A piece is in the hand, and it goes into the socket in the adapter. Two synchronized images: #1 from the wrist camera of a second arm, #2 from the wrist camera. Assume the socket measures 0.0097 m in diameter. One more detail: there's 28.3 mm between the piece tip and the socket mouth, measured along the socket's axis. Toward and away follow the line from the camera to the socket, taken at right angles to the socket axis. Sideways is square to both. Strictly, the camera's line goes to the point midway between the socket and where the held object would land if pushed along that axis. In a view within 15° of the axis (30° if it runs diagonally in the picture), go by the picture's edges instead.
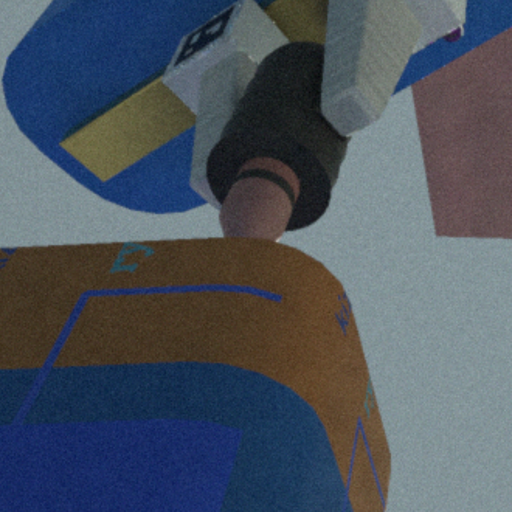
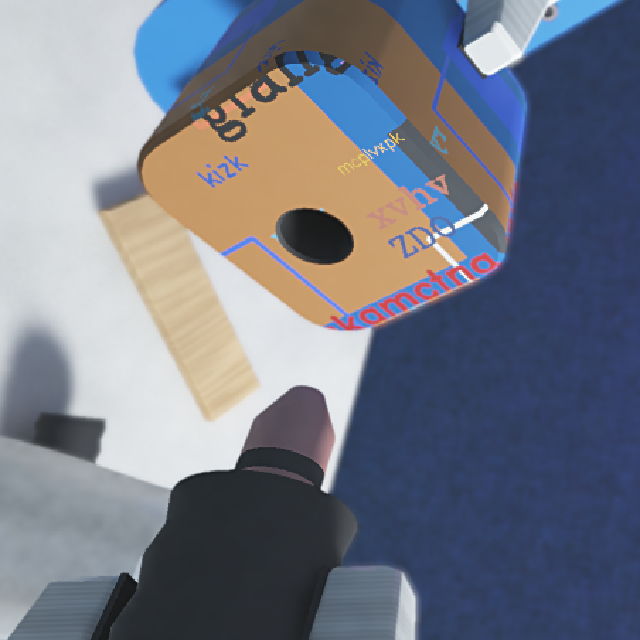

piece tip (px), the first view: [241, 245]
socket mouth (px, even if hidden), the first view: [235, 394]
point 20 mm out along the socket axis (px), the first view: [274, 270]
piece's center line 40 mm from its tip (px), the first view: [307, 95]
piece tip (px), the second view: [307, 395]
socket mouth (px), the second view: [315, 237]
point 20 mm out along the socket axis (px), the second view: [271, 346]
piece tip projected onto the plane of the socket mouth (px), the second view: [362, 230]
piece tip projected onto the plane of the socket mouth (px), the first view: [181, 411]

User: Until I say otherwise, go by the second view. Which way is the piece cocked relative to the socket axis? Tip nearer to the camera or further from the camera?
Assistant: nearer

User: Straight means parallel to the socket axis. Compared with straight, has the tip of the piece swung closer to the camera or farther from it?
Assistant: closer

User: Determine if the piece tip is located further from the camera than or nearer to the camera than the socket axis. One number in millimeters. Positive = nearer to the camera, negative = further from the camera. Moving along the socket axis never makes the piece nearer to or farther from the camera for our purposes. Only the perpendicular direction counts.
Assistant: +4

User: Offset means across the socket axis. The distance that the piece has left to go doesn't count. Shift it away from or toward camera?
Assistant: Away

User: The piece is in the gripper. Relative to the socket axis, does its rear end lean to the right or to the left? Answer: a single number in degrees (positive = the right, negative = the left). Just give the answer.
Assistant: 0

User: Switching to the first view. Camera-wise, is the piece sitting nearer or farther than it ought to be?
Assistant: farther

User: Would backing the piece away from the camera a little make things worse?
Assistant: Yes
